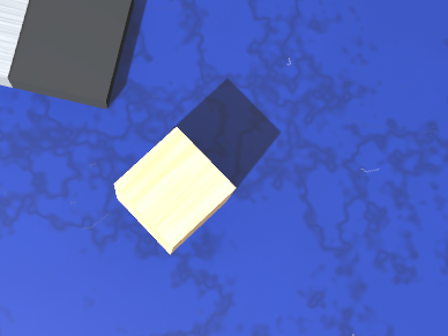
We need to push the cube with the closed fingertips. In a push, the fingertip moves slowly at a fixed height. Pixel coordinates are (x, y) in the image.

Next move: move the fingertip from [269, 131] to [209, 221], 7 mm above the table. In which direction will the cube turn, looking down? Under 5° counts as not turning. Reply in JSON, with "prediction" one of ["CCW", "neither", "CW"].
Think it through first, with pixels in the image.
In the image, it goes mostly down.
The center of mass is at [173, 193]. Projected to the push's height, it's at [172, 197].
The push's line passes right of the center of mass.
Pushing down, right of the center of mass, turns it clockwise.
Answer: {"prediction": "CW"}
